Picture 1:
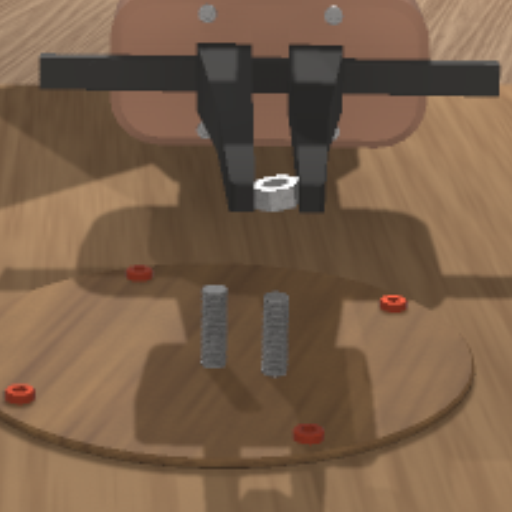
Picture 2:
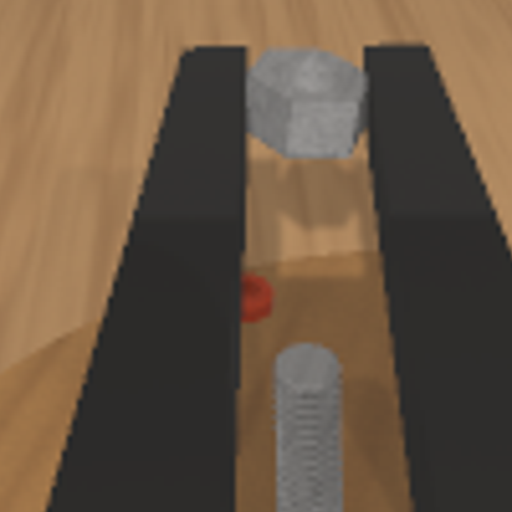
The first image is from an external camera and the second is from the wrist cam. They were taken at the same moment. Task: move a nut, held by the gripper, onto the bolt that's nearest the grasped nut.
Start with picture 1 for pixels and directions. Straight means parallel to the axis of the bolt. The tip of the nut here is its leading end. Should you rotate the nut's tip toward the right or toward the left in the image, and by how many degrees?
Toward the left, 9°
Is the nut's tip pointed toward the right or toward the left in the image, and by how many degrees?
Toward the right, 9°
